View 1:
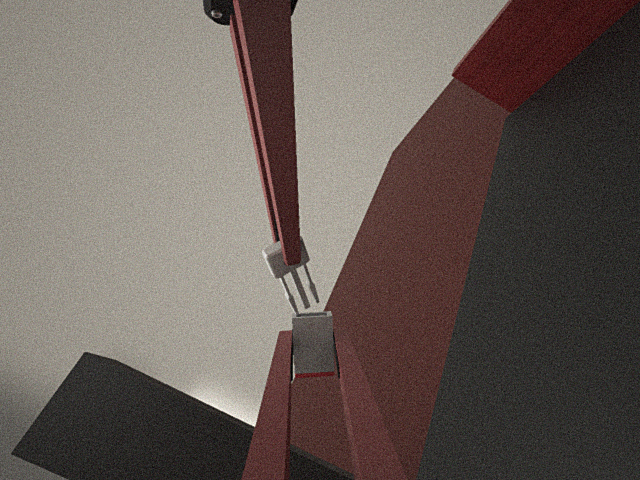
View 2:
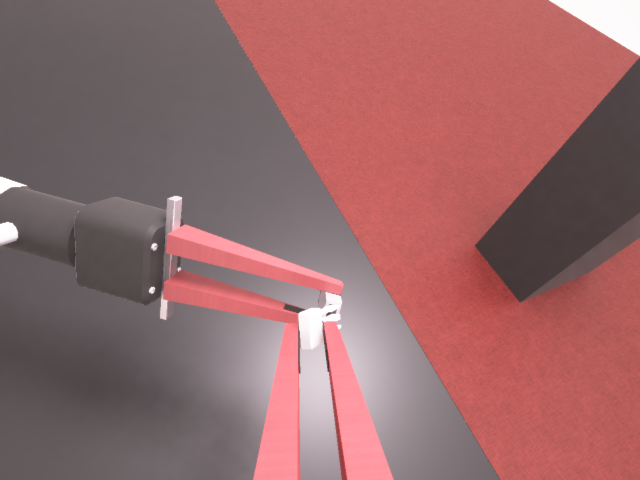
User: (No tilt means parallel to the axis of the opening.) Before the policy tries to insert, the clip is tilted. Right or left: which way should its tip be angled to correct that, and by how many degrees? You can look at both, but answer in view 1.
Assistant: Left, 13 degrees
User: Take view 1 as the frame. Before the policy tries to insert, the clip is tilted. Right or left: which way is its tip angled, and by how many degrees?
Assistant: Right, 13 degrees
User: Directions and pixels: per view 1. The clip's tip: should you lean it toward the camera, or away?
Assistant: toward
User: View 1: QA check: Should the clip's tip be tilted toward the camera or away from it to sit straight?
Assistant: The tip should be tilted 33° toward the camera.
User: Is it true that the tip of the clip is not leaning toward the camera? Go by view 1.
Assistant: Yes
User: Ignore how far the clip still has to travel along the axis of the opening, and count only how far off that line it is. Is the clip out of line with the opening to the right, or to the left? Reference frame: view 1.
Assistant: left
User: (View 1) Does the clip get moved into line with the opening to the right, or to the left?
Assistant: right
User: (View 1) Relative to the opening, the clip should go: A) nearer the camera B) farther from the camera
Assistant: A
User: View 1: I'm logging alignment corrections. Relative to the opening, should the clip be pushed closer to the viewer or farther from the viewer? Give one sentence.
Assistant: It should be pushed closer to the viewer.
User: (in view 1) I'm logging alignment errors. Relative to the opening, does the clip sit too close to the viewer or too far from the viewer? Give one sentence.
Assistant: It sits too far from the viewer.
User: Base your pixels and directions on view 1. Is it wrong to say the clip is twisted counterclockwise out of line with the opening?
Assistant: No
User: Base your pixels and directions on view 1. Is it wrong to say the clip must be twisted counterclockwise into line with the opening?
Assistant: Yes
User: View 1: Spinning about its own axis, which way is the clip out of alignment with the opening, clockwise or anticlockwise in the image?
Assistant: It's out anticlockwise.
